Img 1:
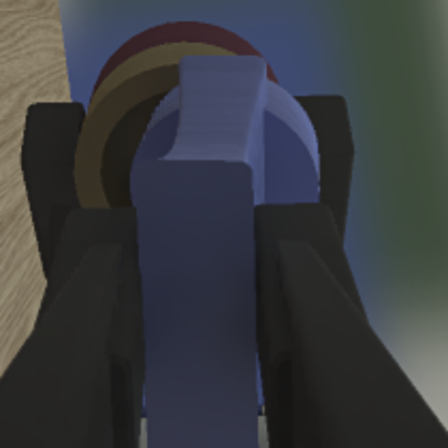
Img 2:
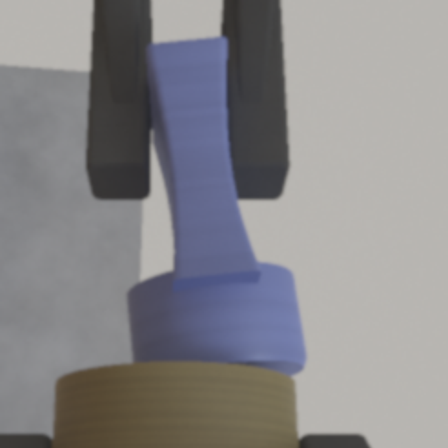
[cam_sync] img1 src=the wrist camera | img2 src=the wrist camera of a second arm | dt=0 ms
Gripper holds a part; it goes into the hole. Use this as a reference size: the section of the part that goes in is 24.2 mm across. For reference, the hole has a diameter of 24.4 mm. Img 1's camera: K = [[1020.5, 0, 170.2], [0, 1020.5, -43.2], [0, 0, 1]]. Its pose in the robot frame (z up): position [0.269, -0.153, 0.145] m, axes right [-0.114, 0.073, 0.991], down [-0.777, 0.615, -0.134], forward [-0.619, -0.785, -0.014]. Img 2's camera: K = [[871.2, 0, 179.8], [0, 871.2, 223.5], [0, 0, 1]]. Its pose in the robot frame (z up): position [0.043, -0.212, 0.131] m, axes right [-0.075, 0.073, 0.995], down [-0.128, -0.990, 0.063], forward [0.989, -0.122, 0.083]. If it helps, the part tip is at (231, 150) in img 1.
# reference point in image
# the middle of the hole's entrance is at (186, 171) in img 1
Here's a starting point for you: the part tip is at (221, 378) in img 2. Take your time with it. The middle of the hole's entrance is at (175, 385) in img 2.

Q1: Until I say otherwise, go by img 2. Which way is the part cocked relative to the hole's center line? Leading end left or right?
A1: Right

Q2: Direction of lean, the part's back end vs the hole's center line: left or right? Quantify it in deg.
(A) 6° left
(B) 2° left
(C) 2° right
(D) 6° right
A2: A

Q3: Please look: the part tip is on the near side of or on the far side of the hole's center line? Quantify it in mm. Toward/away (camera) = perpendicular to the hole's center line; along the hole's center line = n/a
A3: 3.8 mm to the far side

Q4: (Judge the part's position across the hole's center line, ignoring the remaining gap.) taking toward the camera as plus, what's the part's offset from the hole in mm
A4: -3.8 mm

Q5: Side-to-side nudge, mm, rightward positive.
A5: -6.3 mm

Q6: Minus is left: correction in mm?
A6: -6.3 mm
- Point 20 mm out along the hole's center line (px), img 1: (185, 235)
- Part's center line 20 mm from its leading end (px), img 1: (219, 213)
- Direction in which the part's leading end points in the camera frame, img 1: [0.13, -0.20, 0.97]
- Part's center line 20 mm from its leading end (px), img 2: (204, 242)
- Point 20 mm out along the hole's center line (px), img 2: (175, 244)
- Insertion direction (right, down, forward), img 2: [0.00, 0.94, -0.35]
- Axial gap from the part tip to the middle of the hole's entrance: 1.6 mm
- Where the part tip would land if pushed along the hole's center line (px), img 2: (222, 390)
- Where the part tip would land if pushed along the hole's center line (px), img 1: (230, 146)

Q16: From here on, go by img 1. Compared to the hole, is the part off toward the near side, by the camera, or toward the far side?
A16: Toward the near side, 3.6 mm.
